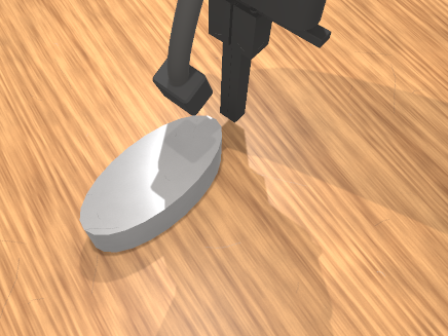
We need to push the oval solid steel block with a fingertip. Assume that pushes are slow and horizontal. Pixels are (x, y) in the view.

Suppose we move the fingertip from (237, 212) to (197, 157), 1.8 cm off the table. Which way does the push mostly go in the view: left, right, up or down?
up

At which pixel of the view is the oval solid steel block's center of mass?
(156, 182)

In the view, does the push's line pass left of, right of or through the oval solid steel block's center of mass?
Right of it

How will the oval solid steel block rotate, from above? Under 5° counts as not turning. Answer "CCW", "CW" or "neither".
CCW
